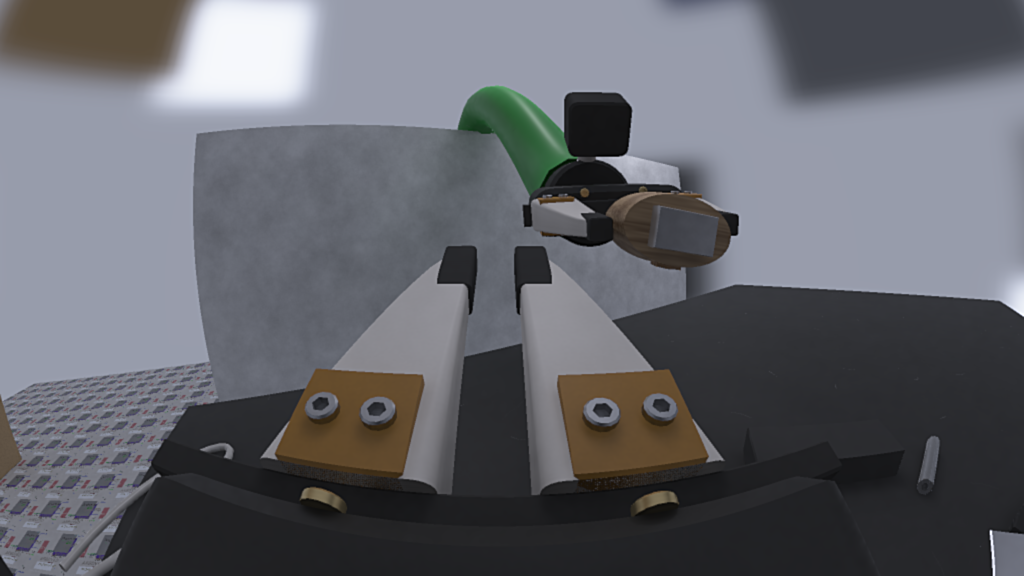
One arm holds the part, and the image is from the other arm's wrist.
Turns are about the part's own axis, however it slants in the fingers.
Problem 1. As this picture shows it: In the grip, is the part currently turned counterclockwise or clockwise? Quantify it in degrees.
Clockwise, 11°
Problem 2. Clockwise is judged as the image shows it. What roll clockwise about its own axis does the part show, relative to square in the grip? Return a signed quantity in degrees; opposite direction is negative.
11
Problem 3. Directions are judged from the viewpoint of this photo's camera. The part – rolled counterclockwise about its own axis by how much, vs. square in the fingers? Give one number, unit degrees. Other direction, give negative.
-11
